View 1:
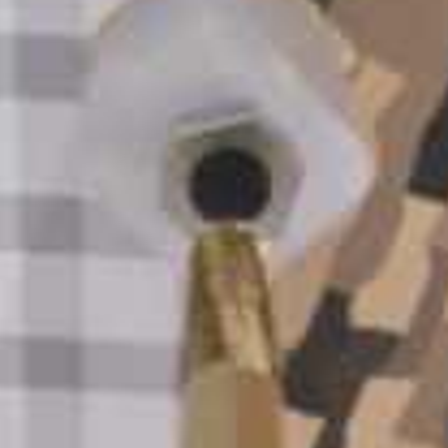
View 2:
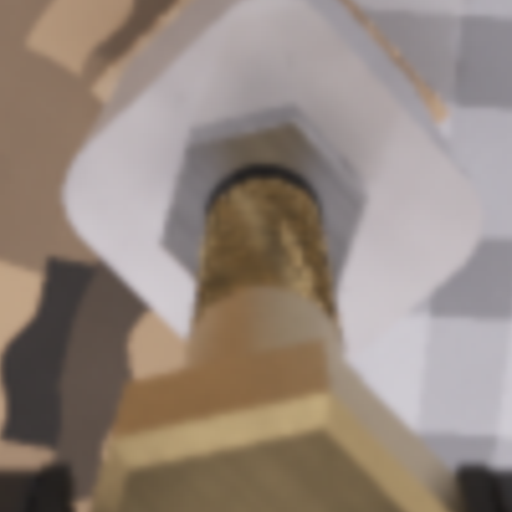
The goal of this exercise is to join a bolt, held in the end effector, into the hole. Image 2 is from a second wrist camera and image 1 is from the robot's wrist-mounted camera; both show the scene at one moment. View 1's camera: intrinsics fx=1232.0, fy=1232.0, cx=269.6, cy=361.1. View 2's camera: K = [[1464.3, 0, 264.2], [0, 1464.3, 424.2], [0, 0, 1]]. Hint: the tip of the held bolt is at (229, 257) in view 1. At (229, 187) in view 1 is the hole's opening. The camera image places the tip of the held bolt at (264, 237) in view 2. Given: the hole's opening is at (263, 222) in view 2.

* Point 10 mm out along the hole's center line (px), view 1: (229, 211)
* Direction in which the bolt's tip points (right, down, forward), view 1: [-0.03, -0.50, 0.87]
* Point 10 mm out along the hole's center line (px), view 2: (263, 246)
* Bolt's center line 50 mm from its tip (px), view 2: (264, 414)
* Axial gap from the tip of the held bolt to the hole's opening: 19.2 mm
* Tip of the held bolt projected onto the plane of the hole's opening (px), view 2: (264, 191)
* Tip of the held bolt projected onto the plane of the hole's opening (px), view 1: (229, 208)

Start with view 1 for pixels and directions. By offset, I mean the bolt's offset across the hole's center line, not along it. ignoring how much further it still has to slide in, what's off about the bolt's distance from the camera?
it's too far

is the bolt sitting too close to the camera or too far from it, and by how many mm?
too far from the camera, 3.5 mm

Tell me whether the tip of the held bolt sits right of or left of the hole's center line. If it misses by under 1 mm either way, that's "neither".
neither

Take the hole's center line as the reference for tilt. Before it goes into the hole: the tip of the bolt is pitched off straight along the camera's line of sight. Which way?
Toward the lens

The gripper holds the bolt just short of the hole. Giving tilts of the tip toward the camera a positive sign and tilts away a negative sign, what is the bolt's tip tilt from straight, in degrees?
+2°
